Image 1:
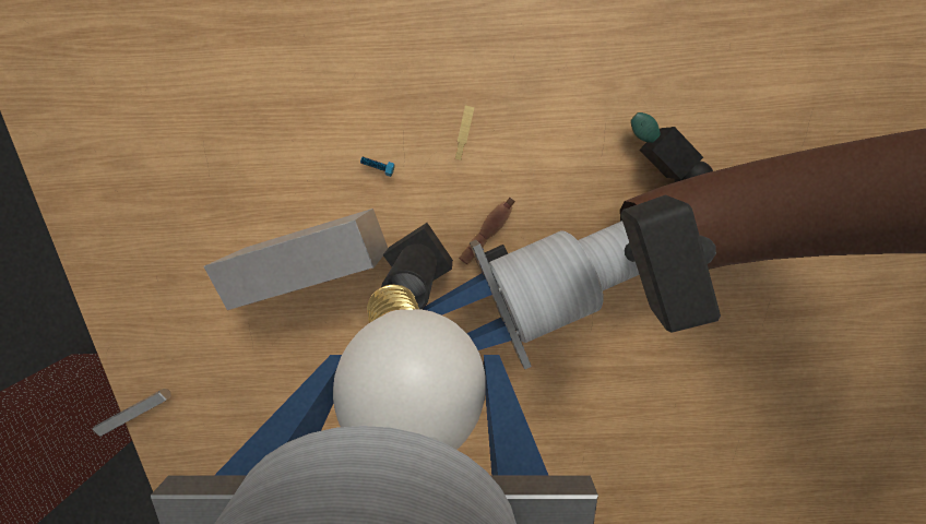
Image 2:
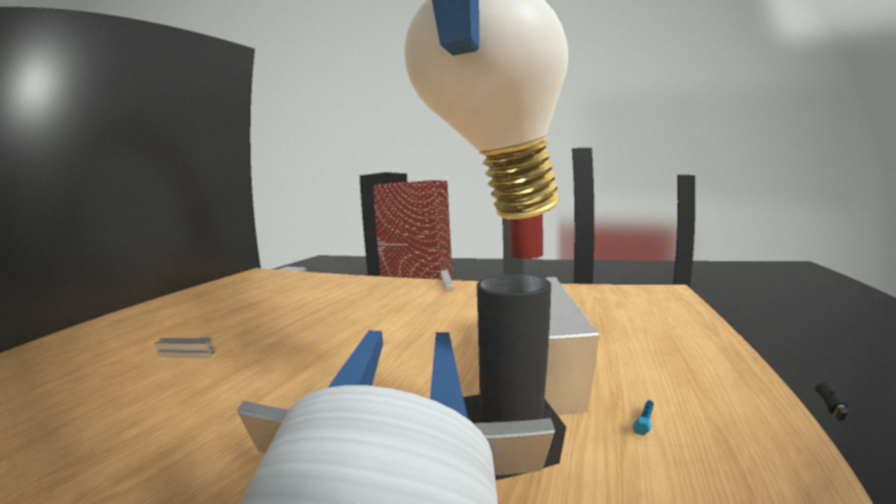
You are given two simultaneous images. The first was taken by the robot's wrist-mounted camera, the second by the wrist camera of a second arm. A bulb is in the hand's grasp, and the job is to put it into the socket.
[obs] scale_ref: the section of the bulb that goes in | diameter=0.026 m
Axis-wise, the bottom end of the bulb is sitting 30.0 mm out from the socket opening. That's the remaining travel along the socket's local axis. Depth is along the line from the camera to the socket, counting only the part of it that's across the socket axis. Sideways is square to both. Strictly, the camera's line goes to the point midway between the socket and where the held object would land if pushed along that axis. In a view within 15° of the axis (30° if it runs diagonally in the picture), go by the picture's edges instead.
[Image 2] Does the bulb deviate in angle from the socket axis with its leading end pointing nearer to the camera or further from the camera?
further
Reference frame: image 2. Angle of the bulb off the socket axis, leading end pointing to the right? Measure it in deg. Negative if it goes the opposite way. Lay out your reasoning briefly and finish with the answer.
Leading end at [528, 206]
50 mm back along its center line: [493, 77]
If it were straight, that would be at [519, 81]
The difference has a component of 25.1 px to the left
At about 2.68 px/mm, that's 25.1 / 2.68 = 9.4 mm
Its tail end leans asin(9.4 / 50) = 11° that way, so its leading end points to the right
Final answer: +11
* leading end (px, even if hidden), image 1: [391, 305]
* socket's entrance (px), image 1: [404, 293]
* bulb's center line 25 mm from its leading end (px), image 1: [398, 332]
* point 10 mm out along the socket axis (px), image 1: [402, 300]
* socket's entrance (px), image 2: [513, 282]
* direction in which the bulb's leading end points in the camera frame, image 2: [0.29, 0.88, 0.38]
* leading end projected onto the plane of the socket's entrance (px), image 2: [529, 282]
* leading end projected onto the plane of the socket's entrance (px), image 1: [401, 284]
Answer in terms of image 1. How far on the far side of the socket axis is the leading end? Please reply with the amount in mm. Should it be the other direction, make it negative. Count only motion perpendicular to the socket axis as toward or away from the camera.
-4.5
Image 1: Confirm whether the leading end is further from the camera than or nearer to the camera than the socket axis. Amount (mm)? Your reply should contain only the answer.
4.5 mm nearer
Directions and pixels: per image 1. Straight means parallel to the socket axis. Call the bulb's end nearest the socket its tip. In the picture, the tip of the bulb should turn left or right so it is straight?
right
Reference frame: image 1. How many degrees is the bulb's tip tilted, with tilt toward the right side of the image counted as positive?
-19°
